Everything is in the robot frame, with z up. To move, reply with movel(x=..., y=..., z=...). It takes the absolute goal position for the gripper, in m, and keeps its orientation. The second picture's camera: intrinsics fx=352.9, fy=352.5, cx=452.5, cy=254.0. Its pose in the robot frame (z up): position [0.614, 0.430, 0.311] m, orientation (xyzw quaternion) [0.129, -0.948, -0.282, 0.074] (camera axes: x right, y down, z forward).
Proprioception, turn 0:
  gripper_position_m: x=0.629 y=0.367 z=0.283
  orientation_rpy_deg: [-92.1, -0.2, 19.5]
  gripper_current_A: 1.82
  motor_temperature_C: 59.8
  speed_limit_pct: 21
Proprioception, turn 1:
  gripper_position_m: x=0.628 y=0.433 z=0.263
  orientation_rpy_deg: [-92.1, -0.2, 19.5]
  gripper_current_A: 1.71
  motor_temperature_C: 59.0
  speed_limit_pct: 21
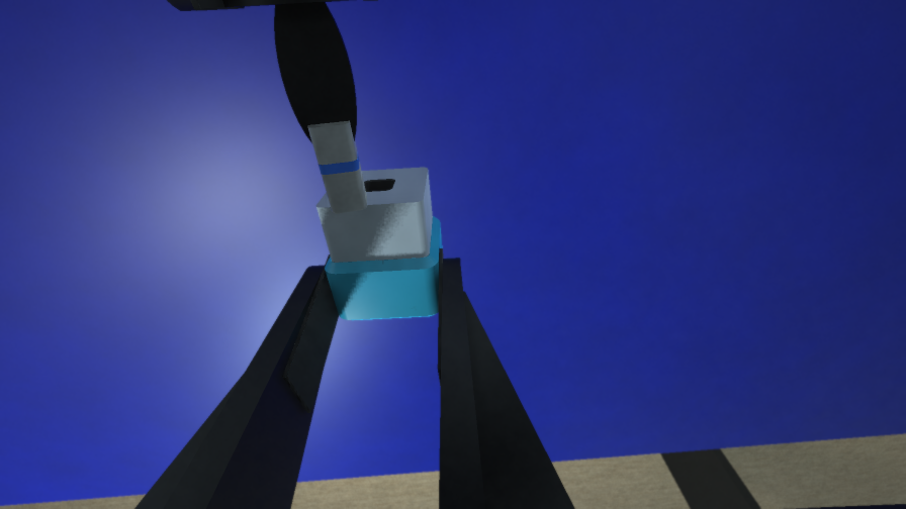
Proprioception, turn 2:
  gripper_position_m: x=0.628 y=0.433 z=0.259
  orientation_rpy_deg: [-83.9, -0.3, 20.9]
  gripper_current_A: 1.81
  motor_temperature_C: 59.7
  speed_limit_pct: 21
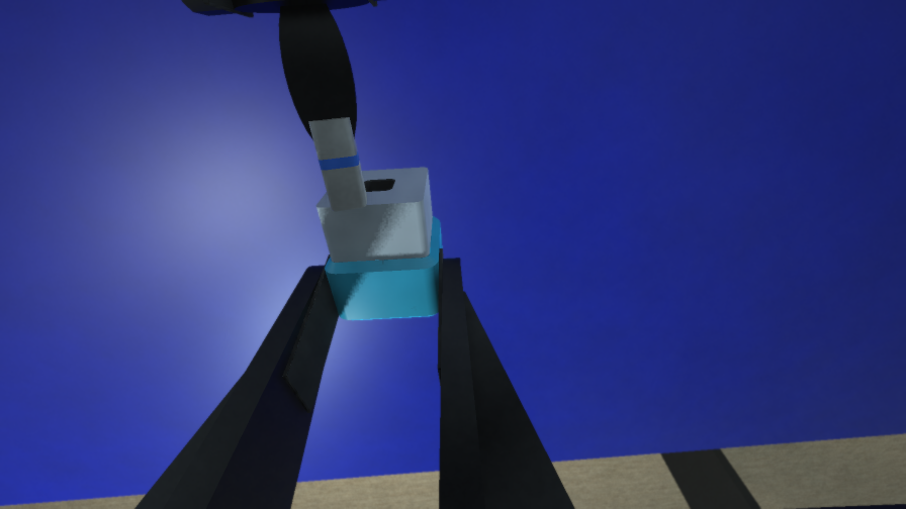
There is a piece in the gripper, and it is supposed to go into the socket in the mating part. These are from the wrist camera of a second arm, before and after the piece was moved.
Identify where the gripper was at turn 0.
x=0.629 y=0.367 z=0.283
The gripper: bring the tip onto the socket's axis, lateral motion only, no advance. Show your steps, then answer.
Now at x=0.628 y=0.433 z=0.259
Move by x=-0.003 y=-0.001 z=-0.010
x: 0.628 - 0.003 = 0.625
y: 0.433 - 0.001 = 0.432
z: 0.259 - 0.010 = 0.249
Answer: movel(x=0.625, y=0.432, z=0.249)
